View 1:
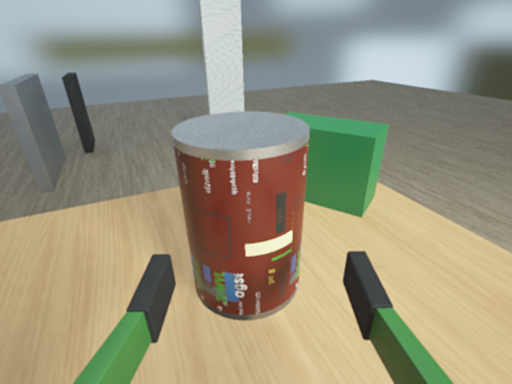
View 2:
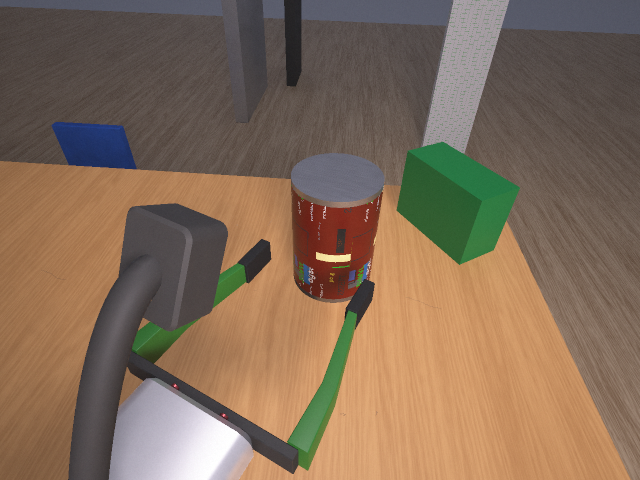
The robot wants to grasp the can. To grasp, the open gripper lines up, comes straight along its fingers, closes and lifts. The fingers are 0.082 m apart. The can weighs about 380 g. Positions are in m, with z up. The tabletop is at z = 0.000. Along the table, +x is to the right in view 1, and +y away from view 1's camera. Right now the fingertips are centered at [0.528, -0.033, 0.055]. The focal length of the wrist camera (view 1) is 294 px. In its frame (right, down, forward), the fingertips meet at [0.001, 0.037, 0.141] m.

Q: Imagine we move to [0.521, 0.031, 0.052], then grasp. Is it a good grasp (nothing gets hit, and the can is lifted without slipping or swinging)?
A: Yes.
